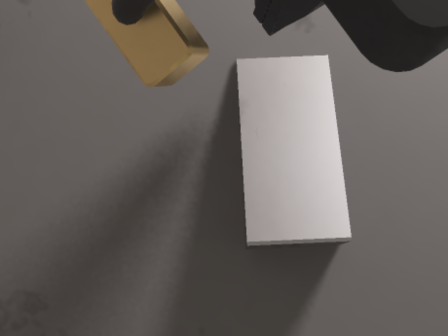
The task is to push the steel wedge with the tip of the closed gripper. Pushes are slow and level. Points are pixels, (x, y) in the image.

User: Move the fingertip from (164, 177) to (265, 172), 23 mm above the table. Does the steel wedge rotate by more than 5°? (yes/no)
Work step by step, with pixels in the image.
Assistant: In the image, it goes mostly right.
The center of mass is at (290, 175).
The push's line passes through the center of mass.
Pushing right, through the center of mass, slides it with almost no turn.
Answer: no
